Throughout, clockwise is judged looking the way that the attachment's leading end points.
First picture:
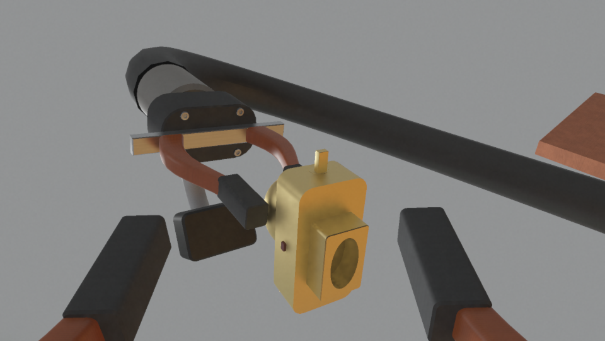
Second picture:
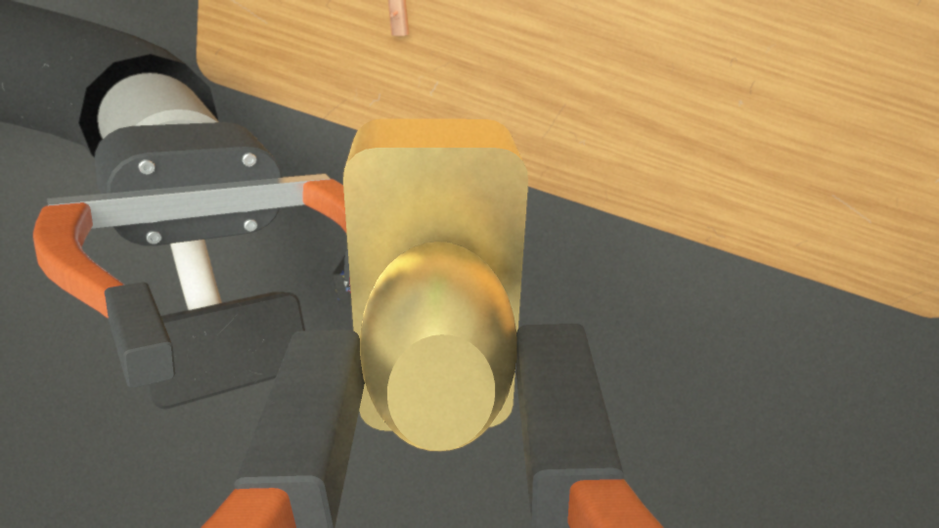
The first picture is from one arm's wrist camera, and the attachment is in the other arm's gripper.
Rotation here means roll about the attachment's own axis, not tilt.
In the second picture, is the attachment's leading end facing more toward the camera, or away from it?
Away
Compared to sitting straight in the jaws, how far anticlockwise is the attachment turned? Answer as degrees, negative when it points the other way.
-3.2
